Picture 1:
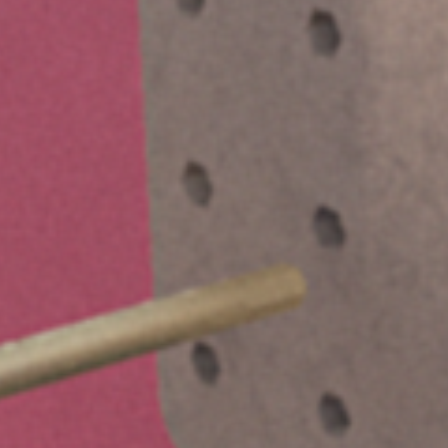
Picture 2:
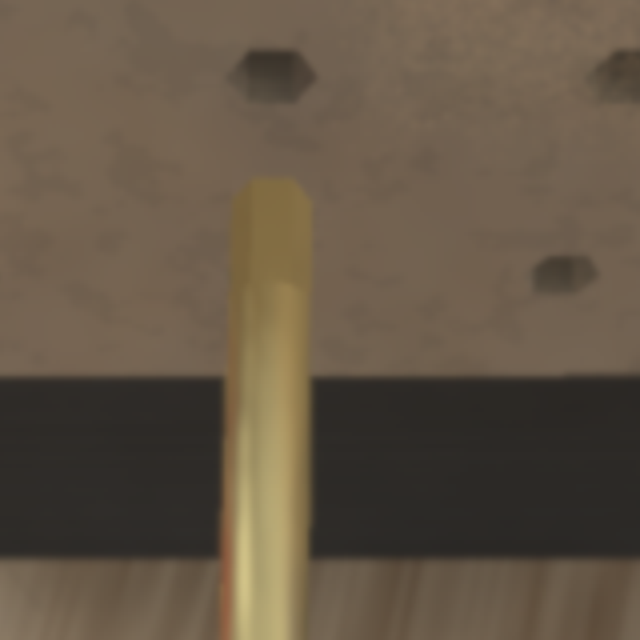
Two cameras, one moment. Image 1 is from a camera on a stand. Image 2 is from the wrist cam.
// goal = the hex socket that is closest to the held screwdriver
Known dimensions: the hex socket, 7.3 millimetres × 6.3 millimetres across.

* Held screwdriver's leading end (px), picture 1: [294, 284]
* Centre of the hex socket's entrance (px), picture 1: [328, 230]
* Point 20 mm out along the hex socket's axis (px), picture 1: [214, 265]
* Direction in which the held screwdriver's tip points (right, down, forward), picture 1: [0.72, -0.29, 0.63]
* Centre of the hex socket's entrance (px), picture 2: [272, 77]
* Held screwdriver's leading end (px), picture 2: [271, 196]
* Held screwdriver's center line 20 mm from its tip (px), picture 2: [267, 419]
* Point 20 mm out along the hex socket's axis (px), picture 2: [276, 301]
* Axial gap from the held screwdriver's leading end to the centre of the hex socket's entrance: 0.65 cm
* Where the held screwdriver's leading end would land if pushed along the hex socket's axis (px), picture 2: [270, 128]
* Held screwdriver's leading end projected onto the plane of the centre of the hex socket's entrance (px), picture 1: [330, 272]
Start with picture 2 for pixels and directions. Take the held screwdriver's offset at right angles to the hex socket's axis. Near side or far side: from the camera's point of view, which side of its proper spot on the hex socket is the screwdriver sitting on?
Far side
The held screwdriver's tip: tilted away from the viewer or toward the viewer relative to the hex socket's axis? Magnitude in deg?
0°
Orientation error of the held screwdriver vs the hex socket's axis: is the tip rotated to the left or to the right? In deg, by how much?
2° right
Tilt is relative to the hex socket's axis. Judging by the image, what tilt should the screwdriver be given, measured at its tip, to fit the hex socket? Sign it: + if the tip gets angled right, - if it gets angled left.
-2°
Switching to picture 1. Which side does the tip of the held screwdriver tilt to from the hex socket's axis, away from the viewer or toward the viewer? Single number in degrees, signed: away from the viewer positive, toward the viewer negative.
-1
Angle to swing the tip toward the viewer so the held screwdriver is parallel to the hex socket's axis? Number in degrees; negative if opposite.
-1
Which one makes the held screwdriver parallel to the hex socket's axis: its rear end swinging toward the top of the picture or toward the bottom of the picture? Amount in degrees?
1° down
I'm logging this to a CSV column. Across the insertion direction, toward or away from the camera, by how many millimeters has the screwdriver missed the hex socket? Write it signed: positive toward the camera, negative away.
-2.5
